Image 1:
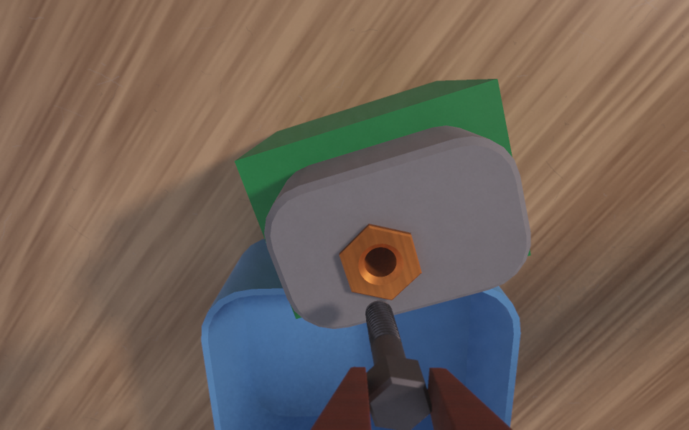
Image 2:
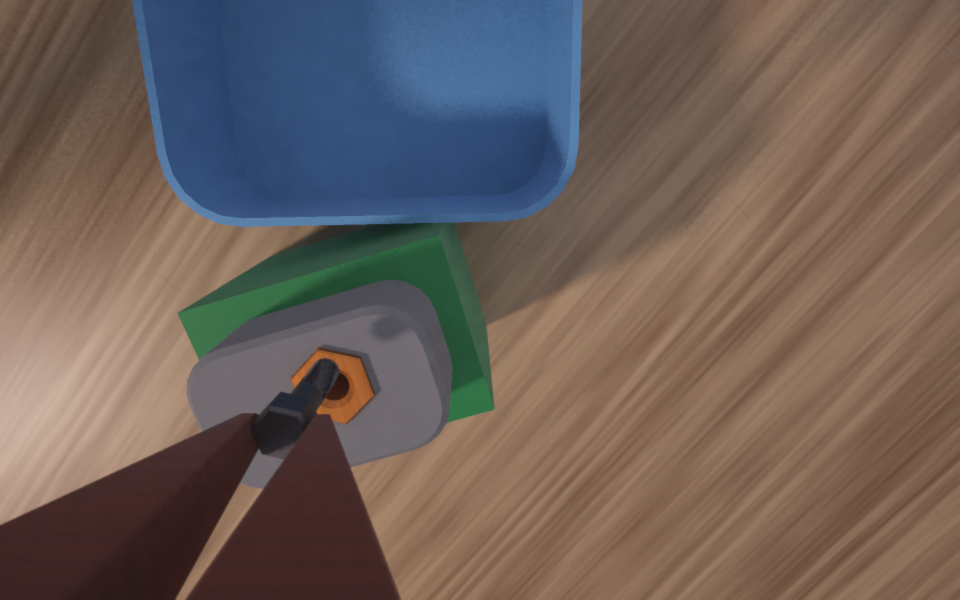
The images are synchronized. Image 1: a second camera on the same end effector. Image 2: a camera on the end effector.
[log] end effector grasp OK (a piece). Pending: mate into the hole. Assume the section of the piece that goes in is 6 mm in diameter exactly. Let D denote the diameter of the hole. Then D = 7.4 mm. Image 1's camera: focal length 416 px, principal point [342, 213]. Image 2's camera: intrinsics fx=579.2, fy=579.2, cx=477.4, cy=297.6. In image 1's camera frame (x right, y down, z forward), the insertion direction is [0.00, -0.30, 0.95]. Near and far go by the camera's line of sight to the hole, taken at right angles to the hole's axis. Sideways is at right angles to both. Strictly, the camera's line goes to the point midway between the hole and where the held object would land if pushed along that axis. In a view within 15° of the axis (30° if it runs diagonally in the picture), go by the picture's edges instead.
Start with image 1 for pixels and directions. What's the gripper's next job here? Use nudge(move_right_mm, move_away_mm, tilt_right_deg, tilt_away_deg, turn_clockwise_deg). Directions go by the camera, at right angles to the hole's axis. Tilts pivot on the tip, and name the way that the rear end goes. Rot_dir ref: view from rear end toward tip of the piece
nudge(2.3, -7.3, -2, 0, 0)
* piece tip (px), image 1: [378, 312]
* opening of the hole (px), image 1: [380, 264]
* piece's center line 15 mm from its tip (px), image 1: [388, 355]
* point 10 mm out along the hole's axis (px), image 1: [385, 285]
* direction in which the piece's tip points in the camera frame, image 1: [-0.04, -0.30, 0.95]
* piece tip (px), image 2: [326, 370]
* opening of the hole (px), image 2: [331, 388]
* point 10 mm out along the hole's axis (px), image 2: [321, 408]
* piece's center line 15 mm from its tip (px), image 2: [303, 402]
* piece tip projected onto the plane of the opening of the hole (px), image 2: [334, 357]
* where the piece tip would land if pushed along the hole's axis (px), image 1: [376, 294]
